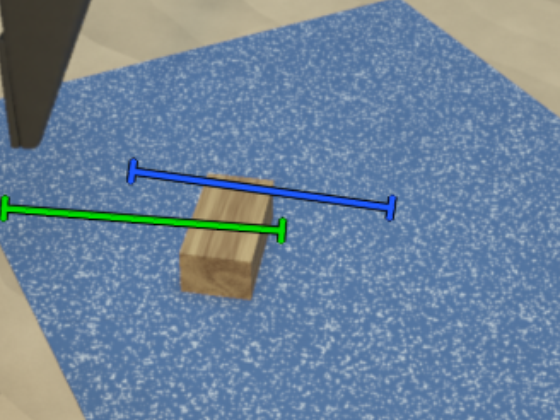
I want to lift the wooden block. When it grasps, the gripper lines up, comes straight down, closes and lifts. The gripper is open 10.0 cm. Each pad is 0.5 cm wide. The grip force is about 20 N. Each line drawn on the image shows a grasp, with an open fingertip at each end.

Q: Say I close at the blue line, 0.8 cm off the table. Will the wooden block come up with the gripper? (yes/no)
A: no
